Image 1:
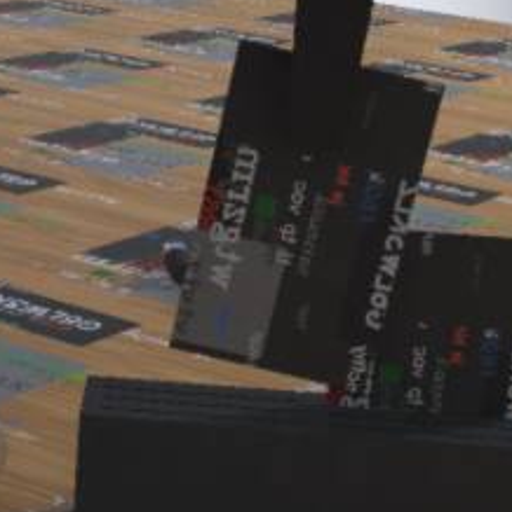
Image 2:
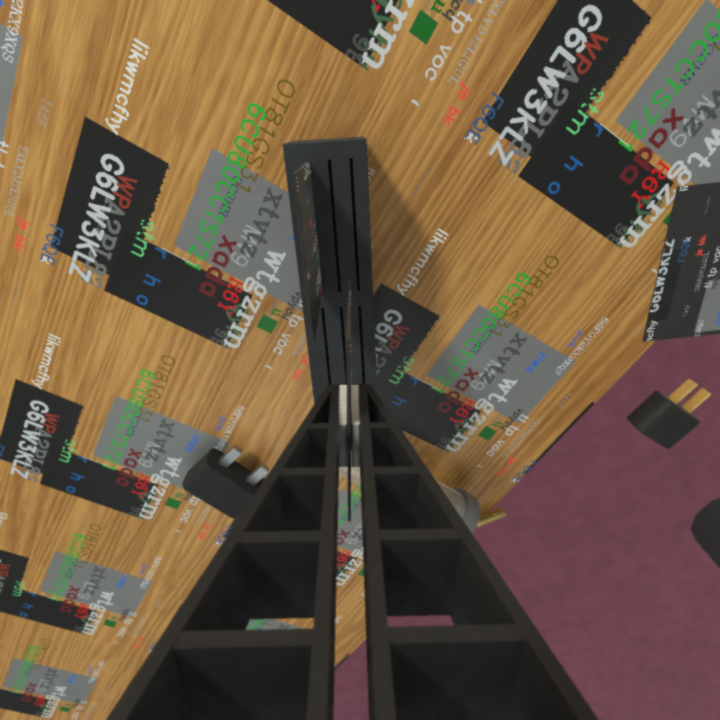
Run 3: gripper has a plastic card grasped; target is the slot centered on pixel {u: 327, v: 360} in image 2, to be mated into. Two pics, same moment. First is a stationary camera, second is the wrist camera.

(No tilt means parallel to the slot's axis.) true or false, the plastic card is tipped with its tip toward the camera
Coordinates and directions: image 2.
false
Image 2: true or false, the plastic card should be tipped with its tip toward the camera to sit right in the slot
true
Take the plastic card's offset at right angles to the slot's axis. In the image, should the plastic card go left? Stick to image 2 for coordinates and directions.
Yes
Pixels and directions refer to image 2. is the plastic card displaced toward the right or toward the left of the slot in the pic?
toward the right
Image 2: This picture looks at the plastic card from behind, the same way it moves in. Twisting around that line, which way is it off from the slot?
Clockwise.
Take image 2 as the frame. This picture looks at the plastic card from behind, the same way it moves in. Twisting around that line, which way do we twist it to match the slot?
Counterclockwise.
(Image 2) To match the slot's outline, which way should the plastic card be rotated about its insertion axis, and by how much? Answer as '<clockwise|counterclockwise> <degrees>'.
counterclockwise 3
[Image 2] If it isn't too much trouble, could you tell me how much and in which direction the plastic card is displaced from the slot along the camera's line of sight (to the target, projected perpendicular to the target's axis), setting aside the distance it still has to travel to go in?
18 mm toward the camera
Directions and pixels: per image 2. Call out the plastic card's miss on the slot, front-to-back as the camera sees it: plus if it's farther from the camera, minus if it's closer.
-18 mm
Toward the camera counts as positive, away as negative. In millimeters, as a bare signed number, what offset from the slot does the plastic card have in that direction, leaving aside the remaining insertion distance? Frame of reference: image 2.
18
